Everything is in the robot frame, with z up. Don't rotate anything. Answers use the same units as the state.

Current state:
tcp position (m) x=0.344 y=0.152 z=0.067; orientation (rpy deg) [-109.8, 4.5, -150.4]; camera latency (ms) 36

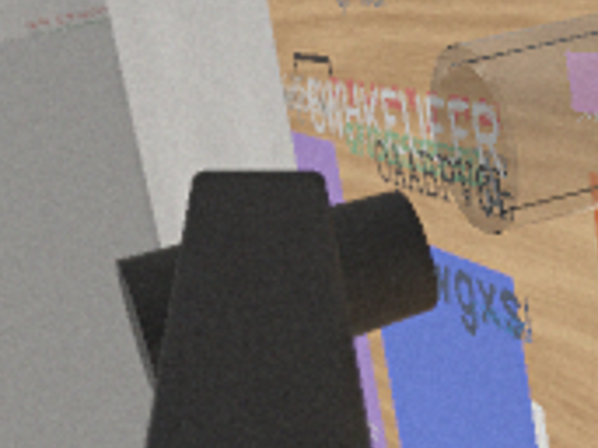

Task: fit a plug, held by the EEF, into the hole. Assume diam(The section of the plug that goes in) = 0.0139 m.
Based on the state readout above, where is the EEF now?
x=0.344 y=0.152 z=0.067
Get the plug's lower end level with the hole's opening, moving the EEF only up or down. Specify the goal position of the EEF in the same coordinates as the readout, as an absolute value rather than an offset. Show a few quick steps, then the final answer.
Now at x=0.344 y=0.152 z=0.067
Move by x=0.000 y=0.000 z=-0.003
x: 0.344 + 0.000 = 0.344
y: 0.152 + 0.000 = 0.152
z: 0.067 - 0.003 = 0.064
Answer: x=0.344 y=0.152 z=0.064
